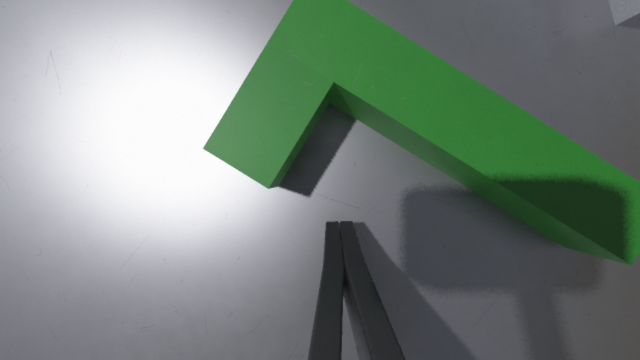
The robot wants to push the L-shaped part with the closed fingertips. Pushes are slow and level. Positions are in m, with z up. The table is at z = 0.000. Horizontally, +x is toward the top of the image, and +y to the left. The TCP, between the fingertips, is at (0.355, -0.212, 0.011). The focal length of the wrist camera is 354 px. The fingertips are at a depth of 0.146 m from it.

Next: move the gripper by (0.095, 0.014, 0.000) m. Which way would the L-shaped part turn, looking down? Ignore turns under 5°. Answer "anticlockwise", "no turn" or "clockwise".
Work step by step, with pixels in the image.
The push goes from (339, 238) to (305, 8).
In the image, it goes mostly up.
The center of mass is at (412, 127). Projected to the push's height, it's at (408, 129).
The push's line passes left of the center of mass.
Pushing up, left of the center of mass, turns it clockwise.
Answer: clockwise
